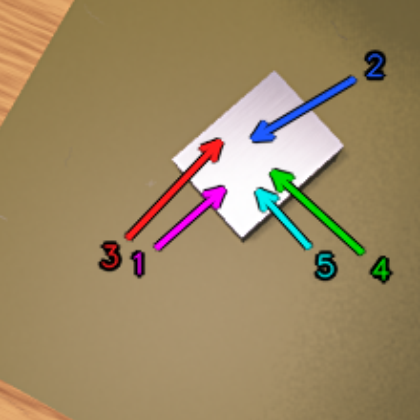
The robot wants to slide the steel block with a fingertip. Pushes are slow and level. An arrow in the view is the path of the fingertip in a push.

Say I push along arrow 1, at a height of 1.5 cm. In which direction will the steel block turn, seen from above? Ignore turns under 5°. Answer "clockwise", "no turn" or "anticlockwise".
no turn
